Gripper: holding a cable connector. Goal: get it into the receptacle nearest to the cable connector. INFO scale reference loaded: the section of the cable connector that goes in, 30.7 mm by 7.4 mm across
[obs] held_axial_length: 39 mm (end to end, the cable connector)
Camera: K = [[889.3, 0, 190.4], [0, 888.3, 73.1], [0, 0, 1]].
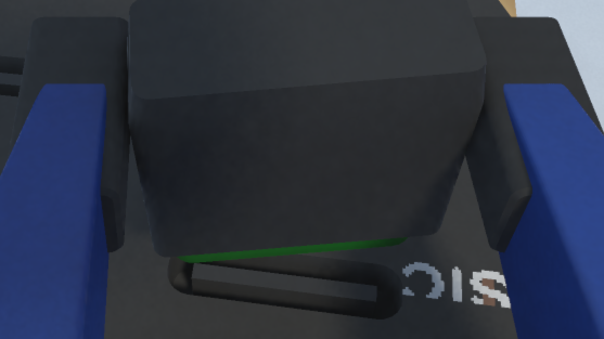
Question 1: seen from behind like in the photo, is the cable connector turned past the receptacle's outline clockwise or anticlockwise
anticlockwise
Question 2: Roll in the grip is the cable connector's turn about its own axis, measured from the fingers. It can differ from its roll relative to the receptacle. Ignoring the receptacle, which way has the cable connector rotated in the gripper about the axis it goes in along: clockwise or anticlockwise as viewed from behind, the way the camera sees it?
anticlockwise
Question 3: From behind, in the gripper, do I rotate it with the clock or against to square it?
with
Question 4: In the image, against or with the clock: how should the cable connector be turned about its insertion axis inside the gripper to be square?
with the clock
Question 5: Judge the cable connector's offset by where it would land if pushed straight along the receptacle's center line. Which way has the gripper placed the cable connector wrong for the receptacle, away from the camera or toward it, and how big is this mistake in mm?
Away from the camera, 2.7 mm.
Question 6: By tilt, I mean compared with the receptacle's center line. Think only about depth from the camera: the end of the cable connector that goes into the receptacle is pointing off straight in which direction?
Away from the camera
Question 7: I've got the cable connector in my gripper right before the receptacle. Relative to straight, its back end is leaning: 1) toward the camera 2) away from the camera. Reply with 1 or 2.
1
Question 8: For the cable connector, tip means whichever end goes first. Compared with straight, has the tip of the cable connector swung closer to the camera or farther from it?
farther
